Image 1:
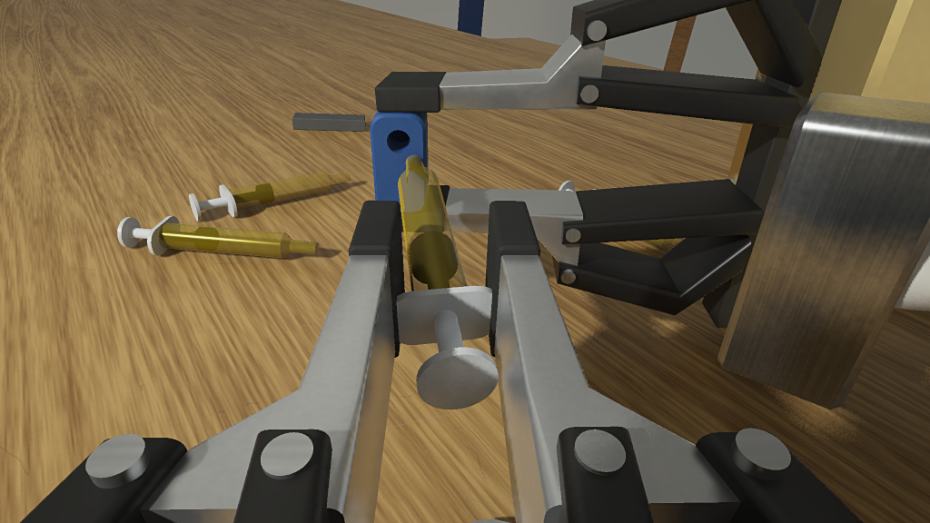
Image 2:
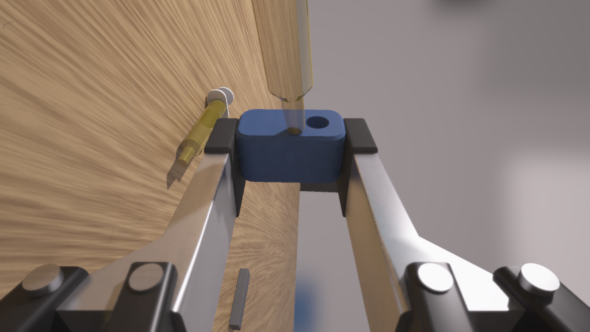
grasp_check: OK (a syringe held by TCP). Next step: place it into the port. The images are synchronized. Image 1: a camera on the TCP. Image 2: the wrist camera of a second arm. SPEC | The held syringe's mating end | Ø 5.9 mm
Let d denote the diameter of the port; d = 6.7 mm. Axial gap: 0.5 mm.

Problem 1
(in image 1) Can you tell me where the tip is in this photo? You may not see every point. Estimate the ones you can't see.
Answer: [413, 162]
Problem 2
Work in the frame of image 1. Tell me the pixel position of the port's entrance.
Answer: [398, 141]
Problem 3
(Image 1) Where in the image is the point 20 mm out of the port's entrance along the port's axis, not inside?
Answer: [392, 165]
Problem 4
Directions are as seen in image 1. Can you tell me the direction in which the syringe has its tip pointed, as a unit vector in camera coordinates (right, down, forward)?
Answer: [-0.16, -0.59, 0.79]
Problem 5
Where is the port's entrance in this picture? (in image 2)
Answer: [317, 122]
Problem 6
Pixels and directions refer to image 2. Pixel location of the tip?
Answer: [296, 128]
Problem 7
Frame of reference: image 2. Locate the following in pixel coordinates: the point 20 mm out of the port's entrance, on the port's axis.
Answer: [321, 50]
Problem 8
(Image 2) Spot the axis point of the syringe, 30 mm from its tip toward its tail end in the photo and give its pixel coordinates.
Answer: [281, 14]
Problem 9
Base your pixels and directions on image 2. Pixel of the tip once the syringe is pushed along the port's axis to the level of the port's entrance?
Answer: [296, 130]
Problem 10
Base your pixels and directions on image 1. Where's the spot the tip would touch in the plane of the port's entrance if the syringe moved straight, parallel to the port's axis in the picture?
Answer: [414, 161]
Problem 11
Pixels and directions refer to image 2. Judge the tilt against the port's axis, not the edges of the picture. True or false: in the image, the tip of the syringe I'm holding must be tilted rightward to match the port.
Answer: False
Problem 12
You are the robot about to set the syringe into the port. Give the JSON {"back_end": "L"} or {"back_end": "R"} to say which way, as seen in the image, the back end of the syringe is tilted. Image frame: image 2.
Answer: {"back_end": "L"}
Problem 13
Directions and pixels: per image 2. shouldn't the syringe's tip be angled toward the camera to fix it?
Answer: yes
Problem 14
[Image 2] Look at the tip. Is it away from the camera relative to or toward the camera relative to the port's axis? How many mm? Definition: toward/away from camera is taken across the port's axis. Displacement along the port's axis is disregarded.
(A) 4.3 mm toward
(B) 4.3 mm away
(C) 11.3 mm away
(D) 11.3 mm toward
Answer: A
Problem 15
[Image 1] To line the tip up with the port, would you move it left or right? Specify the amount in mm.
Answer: Left, 5.4 mm
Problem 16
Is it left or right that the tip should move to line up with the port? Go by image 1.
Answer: Left
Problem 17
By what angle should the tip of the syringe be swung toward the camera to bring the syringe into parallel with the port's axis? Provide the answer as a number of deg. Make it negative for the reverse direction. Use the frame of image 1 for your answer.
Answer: -4.2
